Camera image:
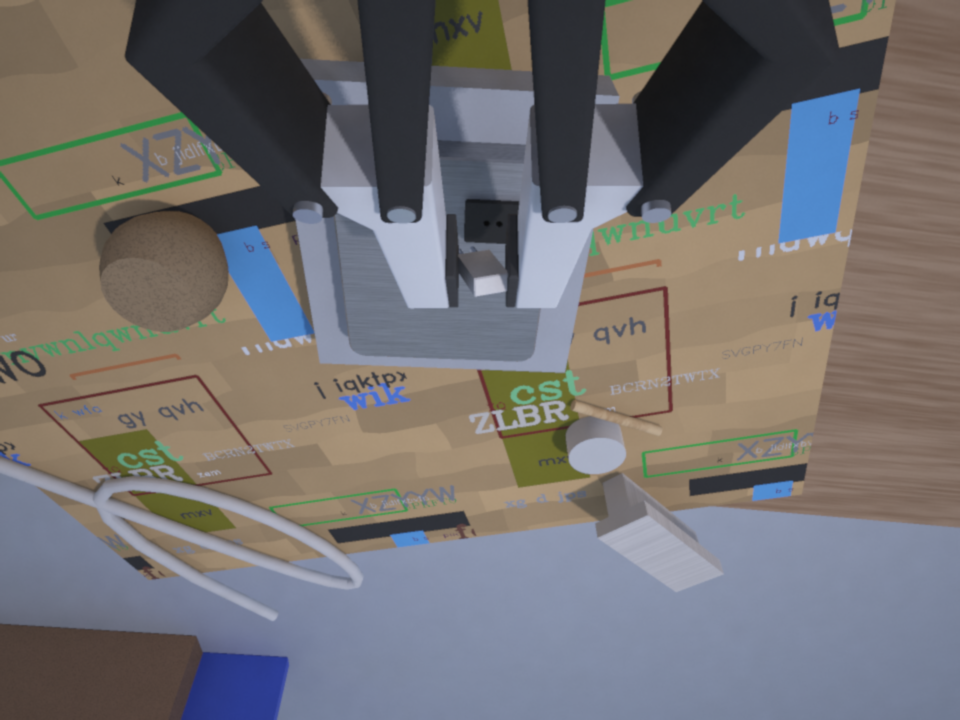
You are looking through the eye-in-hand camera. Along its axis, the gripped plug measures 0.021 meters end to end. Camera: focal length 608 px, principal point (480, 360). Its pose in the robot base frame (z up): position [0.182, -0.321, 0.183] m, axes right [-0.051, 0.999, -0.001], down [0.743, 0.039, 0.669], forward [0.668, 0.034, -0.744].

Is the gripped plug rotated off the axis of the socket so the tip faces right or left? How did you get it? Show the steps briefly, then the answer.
Tip at (465, 249)
20 mm back along its center line: (490, 284)
If it were straight, that would be at (463, 297)
The difference has a component of 27.0 px right
At about 4.49 px/mm, that's 27.0 / 4.49 = 6.0 mm
Its tail end leans asin(6.0 / 20) = 17° that way, so its tip points left
=> Left
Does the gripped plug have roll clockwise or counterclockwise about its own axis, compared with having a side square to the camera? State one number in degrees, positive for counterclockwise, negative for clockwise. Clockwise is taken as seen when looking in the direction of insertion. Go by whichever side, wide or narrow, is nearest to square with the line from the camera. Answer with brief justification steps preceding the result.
Across its tip, its midline runs from (456, 251) to (474, 248)
Square to the camera, that would run from (457, 255) to (473, 243)
So it's rolled about 31° clockwise
=> -31
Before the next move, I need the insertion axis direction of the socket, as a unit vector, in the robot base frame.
[0.00, 0.00, -1.00]
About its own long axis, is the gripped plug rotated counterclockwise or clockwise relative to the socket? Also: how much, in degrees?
Counterclockwise, 3°
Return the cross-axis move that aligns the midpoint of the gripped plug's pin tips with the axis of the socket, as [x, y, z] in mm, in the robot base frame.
[4.9, 7.4, 0.0]
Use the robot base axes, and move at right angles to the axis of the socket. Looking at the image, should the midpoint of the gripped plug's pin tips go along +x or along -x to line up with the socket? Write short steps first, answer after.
Move right ≈ 7.2 mm, along [-0.05, 1.00, 0.00]
Move farther from the camera ≈ 5.3 mm, along [1.00, 0.05, 0.00]
x: 7.2 × -0.05 + 5.3 × 1.0 = 4.9 mm
=> +x
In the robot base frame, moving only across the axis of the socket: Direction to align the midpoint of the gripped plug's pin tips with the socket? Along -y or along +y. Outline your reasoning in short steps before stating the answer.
Move right ≈ 7.2 mm, along [-0.05, 1.00, 0.00]
Move farther from the camera ≈ 5.3 mm, along [1.00, 0.05, 0.00]
y: 7.2 × 1.0 + 5.3 × 0.05 = 7.5 mm
=> +y
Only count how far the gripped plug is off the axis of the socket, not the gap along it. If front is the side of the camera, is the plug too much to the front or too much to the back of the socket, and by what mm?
Too much to the front, 5.3 mm.
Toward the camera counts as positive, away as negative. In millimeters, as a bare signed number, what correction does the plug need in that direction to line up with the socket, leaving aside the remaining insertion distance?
-5.3
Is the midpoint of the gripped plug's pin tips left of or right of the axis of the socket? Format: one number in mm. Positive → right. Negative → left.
-7.2
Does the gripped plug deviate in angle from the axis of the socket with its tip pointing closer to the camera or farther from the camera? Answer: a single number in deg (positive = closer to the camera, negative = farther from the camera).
-9
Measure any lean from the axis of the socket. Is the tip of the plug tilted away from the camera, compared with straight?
Yes
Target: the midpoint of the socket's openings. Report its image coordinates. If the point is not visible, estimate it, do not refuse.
(492, 224)
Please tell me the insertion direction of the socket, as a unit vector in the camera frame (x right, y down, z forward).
[0.00, -0.67, 0.74]
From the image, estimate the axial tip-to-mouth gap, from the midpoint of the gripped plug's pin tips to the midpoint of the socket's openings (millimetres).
22.0 mm
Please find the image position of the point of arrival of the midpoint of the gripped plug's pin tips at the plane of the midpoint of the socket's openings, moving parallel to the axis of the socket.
(467, 207)
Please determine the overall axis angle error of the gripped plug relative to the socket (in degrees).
19°
